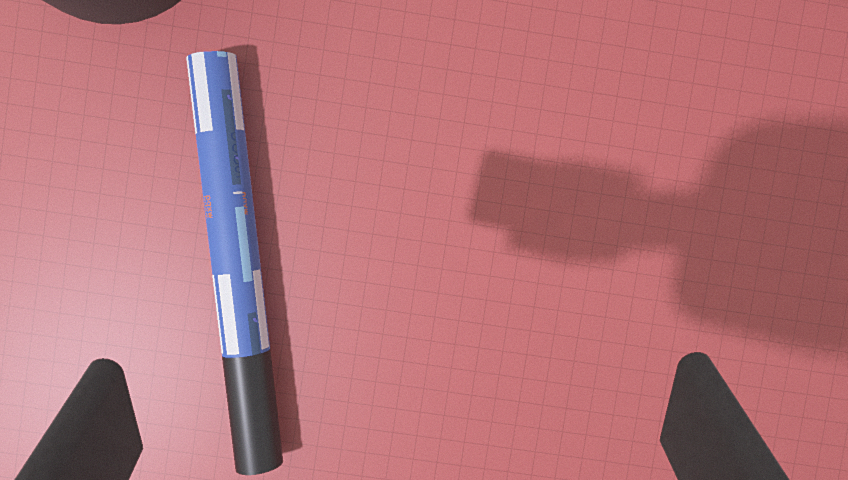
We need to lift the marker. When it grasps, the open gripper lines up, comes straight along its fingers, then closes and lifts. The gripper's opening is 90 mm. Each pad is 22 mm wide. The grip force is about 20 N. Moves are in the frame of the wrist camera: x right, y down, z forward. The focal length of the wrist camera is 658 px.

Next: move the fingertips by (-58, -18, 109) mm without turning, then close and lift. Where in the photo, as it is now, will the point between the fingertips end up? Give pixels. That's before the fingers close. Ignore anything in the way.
(242, 269)

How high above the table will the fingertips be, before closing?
11 mm

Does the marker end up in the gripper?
Yes

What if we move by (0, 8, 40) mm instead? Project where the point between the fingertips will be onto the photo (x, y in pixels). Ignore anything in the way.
(409, 392)

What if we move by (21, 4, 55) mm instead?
(495, 364)

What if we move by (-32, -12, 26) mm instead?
(255, 316)
